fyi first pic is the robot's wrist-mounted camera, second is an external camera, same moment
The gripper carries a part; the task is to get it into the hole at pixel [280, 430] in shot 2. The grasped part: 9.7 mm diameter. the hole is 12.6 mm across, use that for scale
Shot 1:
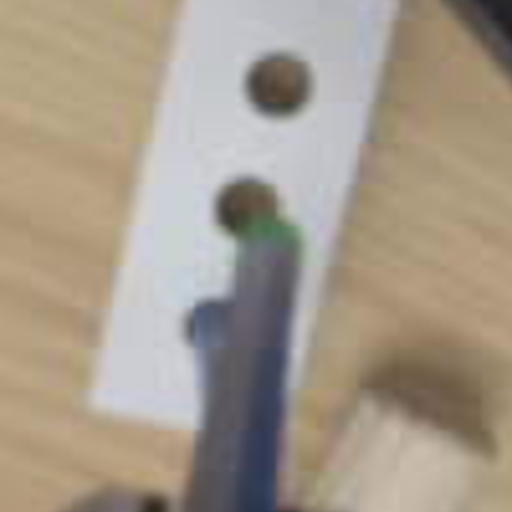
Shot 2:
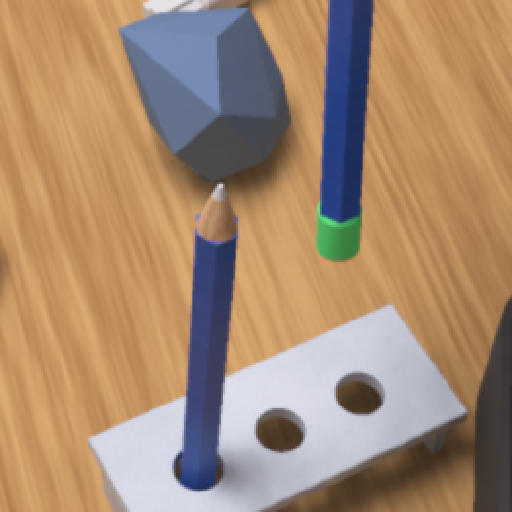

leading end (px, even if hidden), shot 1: [270, 245]
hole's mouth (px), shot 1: [247, 209]
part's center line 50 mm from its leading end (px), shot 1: [252, 349]
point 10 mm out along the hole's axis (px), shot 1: [250, 222]
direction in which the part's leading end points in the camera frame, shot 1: [0.07, -0.38, 0.92]
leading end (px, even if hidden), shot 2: [337, 248]
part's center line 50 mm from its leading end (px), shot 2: [346, 86]
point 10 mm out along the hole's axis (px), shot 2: [283, 409]
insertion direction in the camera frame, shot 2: [-0.02, 0.61, 0.79]
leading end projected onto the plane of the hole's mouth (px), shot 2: [310, 402]
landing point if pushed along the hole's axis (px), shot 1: [243, 147]
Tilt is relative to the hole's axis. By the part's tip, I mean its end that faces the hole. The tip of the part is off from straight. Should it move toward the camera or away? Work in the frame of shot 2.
away
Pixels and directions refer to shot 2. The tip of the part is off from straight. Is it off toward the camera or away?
toward
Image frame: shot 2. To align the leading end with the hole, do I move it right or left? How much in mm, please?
left, 6.4 mm
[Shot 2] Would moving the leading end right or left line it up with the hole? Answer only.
left
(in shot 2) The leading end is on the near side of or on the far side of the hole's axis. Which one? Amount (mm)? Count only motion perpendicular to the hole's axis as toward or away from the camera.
far side, 9.2 mm
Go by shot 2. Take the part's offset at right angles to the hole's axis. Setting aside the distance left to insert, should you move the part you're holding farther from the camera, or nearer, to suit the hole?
Nearer
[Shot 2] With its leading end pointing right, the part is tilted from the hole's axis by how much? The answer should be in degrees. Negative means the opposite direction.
4
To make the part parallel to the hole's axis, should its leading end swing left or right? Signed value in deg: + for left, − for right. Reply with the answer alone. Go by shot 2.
4
